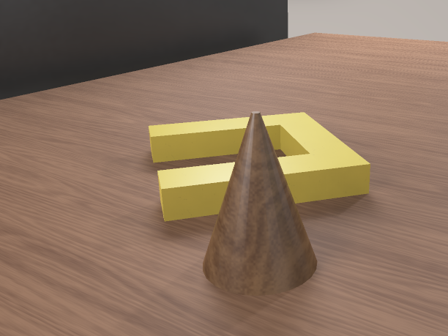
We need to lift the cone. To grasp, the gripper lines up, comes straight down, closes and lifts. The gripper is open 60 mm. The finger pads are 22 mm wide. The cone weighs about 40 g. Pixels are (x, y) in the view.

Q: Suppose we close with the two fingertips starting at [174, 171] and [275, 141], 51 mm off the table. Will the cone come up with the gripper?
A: No.
